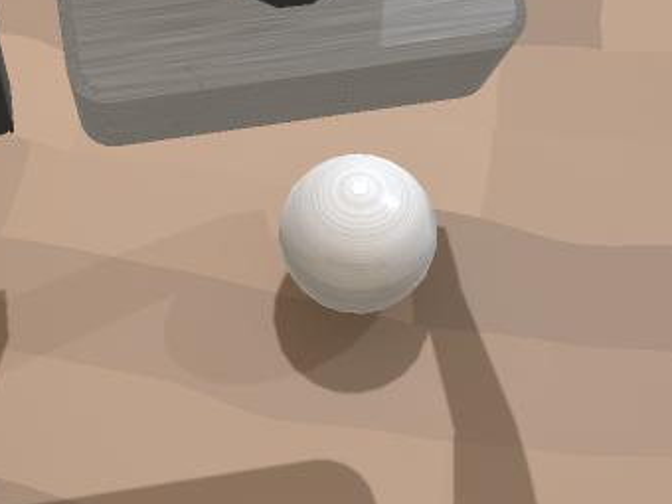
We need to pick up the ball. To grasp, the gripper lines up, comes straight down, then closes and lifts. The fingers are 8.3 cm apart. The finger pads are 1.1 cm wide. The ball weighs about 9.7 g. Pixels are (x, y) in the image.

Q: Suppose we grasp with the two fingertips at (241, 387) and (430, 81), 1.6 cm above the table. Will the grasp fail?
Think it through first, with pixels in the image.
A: Way in: clear.
The fingers overlap it by 1.5 cm from their tips.
Width at the pads: 3.1 cm
Once gripped, the pads press on it about 5° from head-on.
Weight: about 9.7 g
Center of mass: (357, 233), 0.4 cm horizontally from the middle of where it's gripped
The pads can hold that.
Answer: No
